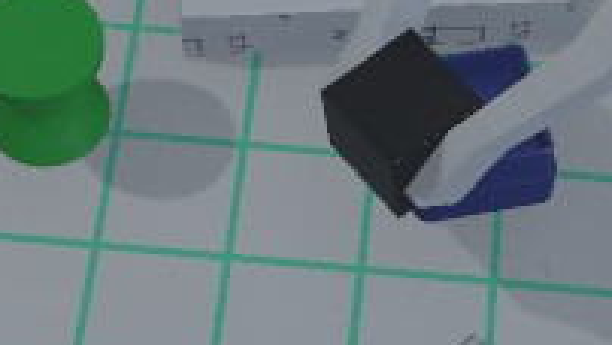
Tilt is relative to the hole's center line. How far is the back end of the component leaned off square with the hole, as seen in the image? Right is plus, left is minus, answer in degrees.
-5.7°
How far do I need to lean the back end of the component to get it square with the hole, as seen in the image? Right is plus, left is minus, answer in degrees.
5.7°
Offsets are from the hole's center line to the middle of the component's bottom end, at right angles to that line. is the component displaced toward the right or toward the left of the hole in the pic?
toward the left
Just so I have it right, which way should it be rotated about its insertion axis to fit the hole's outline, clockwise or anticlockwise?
Clockwise
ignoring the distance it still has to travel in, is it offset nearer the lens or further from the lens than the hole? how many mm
nearer the lens, 19.9 mm
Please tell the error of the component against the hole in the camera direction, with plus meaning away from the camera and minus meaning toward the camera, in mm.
-19.9 mm
